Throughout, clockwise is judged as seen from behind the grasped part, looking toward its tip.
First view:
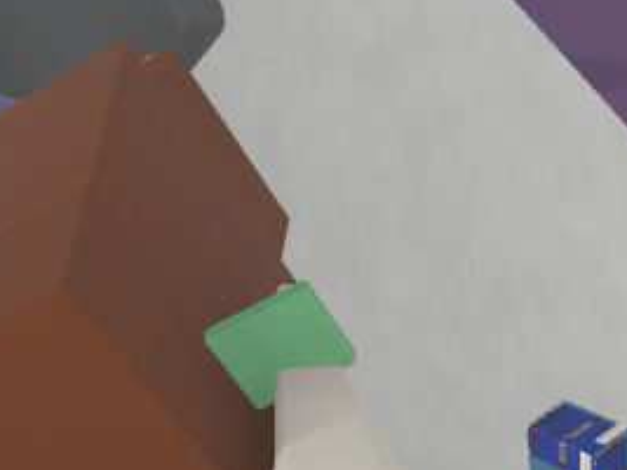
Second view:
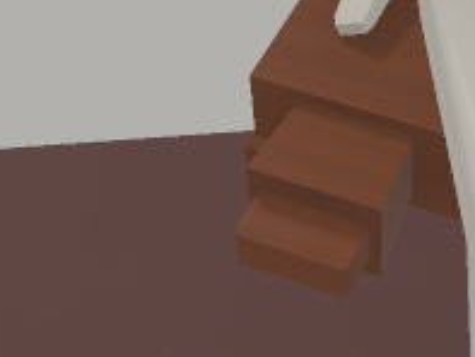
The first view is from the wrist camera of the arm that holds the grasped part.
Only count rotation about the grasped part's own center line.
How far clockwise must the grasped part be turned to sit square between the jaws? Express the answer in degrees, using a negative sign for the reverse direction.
25

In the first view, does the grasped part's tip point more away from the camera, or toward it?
Away

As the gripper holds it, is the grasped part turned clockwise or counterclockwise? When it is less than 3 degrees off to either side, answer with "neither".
Counterclockwise
